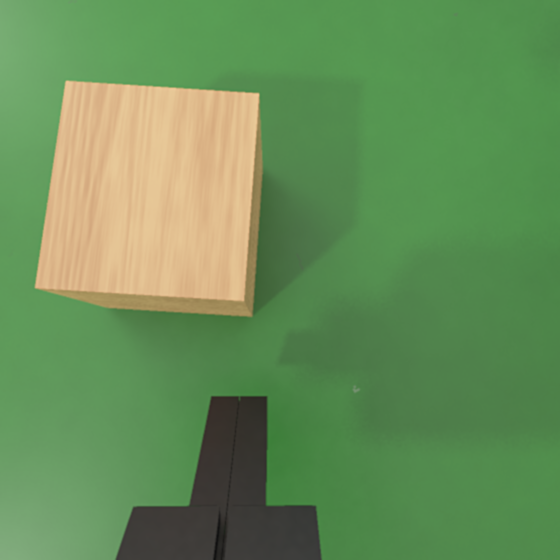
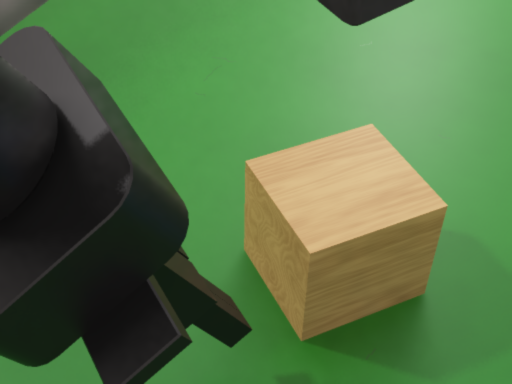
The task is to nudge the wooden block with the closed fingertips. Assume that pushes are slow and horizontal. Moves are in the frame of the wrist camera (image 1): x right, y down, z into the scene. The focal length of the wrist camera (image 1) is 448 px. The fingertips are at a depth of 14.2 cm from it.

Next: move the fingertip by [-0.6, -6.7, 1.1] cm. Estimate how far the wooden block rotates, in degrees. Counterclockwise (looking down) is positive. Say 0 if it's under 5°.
28

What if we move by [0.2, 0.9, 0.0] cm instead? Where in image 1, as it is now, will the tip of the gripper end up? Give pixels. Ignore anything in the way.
[247, 437]

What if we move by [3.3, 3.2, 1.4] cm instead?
[337, 489]

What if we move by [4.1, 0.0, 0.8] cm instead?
[364, 401]
